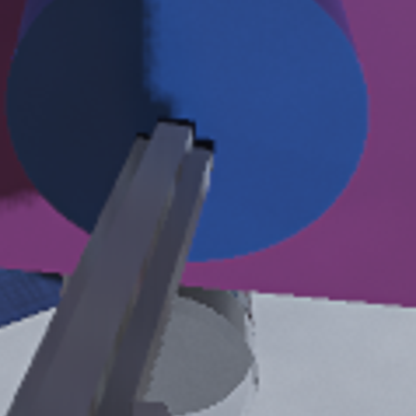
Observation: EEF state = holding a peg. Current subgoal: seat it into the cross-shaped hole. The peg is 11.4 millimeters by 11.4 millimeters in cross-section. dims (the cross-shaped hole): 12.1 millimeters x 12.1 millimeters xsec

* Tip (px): [174, 158]
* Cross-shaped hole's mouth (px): [174, 152]
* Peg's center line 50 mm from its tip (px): [98, 355]
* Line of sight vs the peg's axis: 26.7 degrees
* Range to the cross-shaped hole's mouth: 18.1 cm
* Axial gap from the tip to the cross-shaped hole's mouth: 1.4 mm
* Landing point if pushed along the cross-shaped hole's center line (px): [174, 152]
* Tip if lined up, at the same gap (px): [174, 158]
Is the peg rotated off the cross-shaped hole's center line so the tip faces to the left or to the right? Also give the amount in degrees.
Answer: Right, 9.7 degrees
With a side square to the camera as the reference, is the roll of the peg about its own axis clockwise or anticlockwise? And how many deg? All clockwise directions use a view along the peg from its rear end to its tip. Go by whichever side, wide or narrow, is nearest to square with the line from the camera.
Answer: Anticlockwise, 15.7 degrees
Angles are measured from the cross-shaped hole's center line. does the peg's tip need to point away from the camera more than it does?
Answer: no
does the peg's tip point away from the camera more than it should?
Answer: yes
